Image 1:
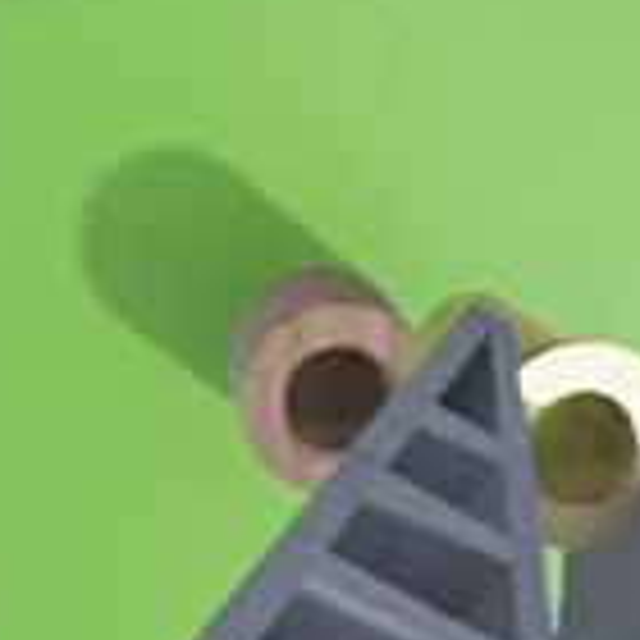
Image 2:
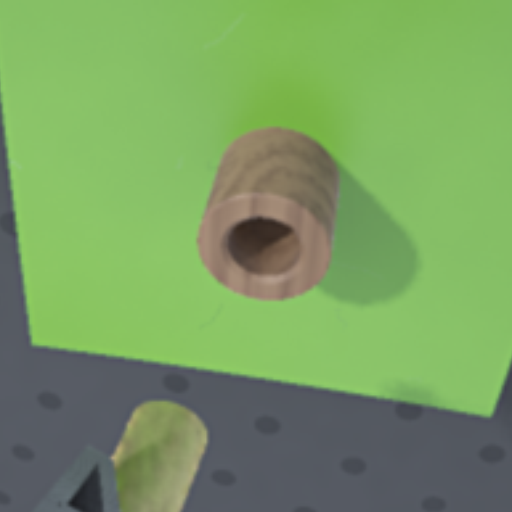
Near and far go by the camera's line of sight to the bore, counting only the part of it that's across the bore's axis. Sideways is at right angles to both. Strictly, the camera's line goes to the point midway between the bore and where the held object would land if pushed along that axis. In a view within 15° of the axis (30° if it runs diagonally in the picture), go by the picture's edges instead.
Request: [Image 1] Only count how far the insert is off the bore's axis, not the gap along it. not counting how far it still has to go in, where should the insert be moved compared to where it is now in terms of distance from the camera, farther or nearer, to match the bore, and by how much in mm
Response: farther, 7.2 mm
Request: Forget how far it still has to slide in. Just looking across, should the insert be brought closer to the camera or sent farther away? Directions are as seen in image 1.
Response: farther away
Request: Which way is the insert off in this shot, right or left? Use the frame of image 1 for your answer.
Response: It's off to the right.
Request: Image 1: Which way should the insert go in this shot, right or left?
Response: It should go left.
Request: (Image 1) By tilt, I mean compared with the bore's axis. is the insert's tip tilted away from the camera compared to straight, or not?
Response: no
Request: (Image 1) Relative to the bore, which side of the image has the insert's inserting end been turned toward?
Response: Left
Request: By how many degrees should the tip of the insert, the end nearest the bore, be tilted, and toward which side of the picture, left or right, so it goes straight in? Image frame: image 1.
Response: 4° to the right
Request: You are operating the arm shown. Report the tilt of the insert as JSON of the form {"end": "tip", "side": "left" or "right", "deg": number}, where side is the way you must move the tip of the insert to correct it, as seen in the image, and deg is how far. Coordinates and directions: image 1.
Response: {"end": "tip", "side": "right", "deg": 4}
